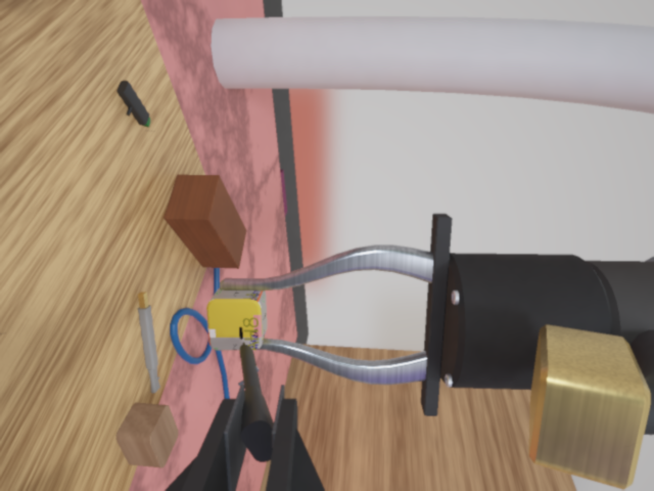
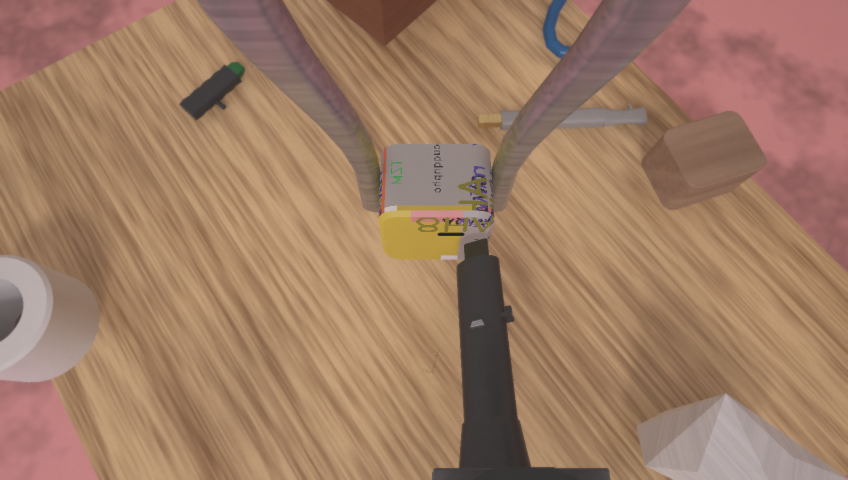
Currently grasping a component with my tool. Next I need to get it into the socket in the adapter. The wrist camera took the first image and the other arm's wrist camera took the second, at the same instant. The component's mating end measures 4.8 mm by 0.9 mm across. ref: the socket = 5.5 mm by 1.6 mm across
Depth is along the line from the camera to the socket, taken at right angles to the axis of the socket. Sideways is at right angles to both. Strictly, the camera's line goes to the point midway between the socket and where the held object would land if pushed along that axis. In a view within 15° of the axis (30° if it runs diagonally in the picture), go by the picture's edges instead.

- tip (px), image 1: (245, 346)
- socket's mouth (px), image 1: (241, 333)
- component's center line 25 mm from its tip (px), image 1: (251, 380)
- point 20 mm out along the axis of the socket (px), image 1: (230, 357)
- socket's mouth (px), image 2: (450, 234)
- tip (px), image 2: (475, 242)
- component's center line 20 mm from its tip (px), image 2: (483, 333)
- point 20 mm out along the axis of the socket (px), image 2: (453, 332)
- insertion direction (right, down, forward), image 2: [0.00, -0.90, 0.43]
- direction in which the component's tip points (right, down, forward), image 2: [0.00, -0.76, 0.65]
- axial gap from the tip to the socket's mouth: 2.8 mm
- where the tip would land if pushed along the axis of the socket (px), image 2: (474, 229)
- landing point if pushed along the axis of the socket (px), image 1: (247, 343)

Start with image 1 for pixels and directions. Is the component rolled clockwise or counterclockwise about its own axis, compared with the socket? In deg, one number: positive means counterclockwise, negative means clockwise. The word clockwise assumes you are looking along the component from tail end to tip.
25

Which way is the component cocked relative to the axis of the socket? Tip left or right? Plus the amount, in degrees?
left, 14 deg

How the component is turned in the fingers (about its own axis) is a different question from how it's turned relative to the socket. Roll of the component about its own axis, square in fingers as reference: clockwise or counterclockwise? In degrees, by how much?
counterclockwise, 25 deg

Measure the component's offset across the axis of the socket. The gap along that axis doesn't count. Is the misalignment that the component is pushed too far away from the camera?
Yes

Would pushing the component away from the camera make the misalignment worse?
Yes

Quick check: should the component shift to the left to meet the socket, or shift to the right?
It should shift to the left.

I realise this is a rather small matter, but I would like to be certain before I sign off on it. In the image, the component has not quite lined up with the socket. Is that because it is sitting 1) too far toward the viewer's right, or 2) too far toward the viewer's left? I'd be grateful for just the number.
1

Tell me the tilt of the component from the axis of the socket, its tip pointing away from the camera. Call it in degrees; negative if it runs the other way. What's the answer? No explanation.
6

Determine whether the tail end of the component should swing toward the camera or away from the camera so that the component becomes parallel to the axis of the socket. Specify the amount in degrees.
away, 6 deg

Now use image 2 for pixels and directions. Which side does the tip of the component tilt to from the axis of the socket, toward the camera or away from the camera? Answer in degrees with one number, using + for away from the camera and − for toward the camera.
15
